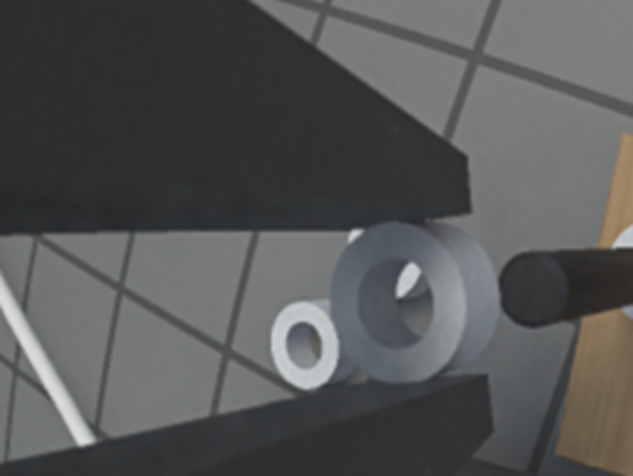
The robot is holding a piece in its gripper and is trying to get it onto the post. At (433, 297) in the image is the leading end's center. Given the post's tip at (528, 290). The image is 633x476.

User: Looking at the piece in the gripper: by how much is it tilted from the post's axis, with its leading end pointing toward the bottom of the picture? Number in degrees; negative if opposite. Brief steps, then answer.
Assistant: Leading end at (433, 297)
10 mm back along its center line: (386, 305)
If it were straight, that would be at (385, 303)
The difference has a component of 1.9 px toward the bottom of the picture
At about 9.62 px/mm, that's 1.9 / 9.62 = 0.2 mm
Its tail end leans asin(0.2 / 10) = 1° that way, so its leading end points toward the top of the picture
Final answer: -1
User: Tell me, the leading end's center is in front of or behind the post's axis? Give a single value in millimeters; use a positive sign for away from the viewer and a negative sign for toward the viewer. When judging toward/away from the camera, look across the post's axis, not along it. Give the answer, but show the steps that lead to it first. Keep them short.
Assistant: Leading end at (433, 297), post at (528, 290)
Gap along the axis ≈ 0.3 mm
Pushed straight on, it lands at (434, 296)
Its miss has a component of 94.6 px away from the viewer
Scale that way ≈ 7.94 px/mm
Offset = 94.6 / 7.94 = 11.9 mm
Final answer: +11.9
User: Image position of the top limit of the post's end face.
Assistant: (524, 258)
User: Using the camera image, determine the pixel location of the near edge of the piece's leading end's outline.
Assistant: (499, 287)
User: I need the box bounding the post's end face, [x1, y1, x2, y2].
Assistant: [500, 258, 558, 321]
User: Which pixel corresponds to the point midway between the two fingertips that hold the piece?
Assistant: (422, 299)
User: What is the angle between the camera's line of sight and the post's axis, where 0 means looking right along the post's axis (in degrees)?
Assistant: 24°
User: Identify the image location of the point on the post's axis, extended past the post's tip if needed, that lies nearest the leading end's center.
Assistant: (527, 290)
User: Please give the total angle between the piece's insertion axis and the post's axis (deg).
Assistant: 1°
